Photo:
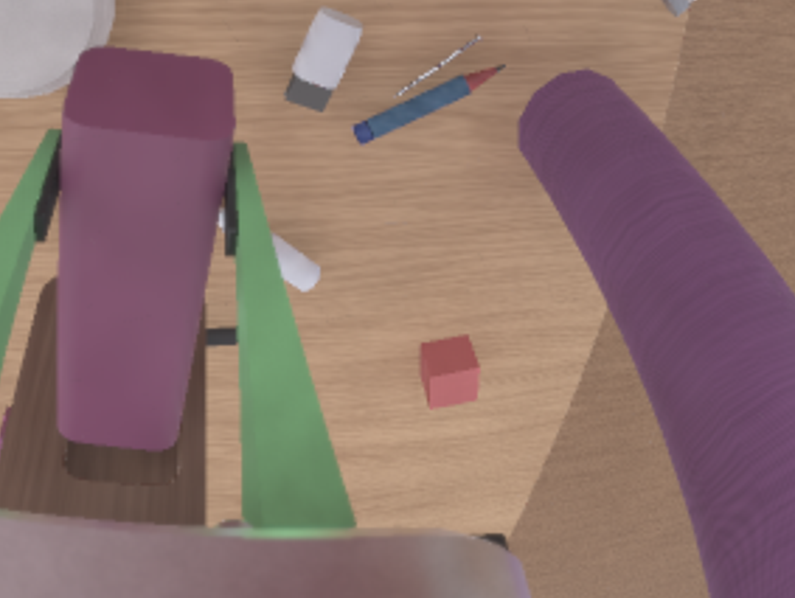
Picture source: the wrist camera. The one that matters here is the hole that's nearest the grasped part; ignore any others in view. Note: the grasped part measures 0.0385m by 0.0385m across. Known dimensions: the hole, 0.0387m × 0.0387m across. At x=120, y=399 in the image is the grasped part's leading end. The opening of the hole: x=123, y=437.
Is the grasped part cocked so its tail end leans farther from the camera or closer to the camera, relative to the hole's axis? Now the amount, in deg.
Closer, 4°
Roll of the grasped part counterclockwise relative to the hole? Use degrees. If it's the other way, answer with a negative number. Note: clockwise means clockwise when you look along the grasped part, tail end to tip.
0
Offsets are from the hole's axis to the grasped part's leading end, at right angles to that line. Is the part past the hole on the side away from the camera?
No
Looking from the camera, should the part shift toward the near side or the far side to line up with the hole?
Far side
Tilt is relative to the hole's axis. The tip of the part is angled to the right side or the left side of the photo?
It is angled to the left side.
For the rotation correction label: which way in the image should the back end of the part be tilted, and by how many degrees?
Left, 3°
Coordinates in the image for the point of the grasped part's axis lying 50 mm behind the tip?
x=131, y=293
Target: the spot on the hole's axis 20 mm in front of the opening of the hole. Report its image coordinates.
x=124, y=401
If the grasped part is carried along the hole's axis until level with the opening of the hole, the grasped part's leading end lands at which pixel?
x=120, y=444
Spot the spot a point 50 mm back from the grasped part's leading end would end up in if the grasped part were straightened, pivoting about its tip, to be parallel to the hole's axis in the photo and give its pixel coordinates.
x=123, y=285
